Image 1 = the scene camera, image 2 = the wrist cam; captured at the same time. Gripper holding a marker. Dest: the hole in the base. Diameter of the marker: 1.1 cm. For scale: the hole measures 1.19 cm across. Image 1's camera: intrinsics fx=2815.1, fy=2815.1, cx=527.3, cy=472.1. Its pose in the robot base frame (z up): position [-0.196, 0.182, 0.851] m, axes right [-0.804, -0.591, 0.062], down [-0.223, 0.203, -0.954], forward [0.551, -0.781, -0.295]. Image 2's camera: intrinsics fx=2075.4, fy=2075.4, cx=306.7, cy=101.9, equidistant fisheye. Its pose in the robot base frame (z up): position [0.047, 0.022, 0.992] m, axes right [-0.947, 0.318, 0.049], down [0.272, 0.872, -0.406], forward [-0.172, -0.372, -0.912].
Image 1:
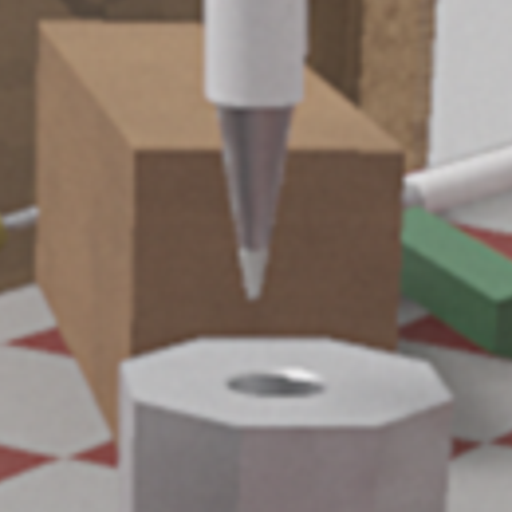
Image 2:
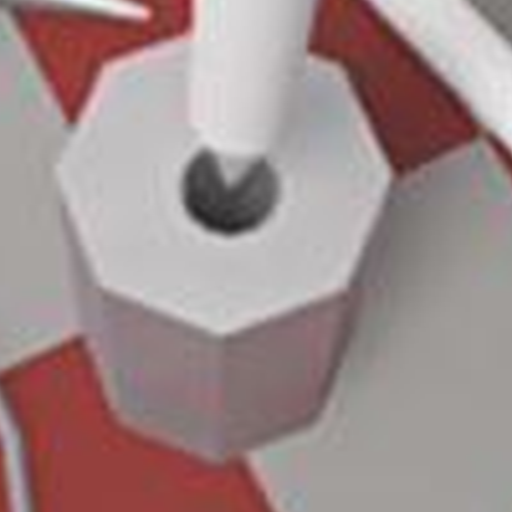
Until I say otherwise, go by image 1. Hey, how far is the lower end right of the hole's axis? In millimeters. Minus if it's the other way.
-3
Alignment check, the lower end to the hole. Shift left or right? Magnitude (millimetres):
3 mm right
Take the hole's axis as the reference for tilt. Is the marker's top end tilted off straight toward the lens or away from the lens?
Toward the lens, 3 degrees.
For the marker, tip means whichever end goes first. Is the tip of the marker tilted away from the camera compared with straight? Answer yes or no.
yes
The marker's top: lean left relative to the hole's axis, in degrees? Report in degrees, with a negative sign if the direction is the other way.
1
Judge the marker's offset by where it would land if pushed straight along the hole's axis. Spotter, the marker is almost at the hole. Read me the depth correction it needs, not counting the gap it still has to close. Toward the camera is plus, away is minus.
-2 mm
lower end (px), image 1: (253, 296)
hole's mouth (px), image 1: (276, 384)
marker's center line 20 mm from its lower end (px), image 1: (255, 129)
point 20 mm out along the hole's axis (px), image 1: (282, 220)
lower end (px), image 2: (231, 181)
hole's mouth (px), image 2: (229, 187)
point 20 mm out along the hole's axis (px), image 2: (232, 122)
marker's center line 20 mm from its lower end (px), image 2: (239, 119)
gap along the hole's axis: 11 mm
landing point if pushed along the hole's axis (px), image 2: (229, 215)
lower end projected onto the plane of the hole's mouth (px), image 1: (250, 387)
